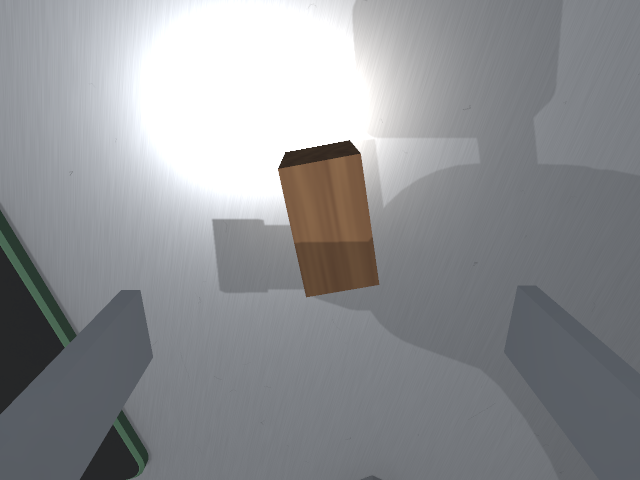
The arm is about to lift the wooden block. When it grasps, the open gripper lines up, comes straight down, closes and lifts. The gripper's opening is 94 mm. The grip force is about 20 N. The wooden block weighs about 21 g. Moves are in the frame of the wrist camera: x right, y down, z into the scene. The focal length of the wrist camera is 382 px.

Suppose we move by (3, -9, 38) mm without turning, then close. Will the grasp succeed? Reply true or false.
true

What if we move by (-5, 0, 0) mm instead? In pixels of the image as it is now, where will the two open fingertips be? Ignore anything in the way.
(129, 324) and (492, 319)

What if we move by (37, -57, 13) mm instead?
(293, 119) and (610, 118)

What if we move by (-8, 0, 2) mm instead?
(117, 322) and (475, 317)
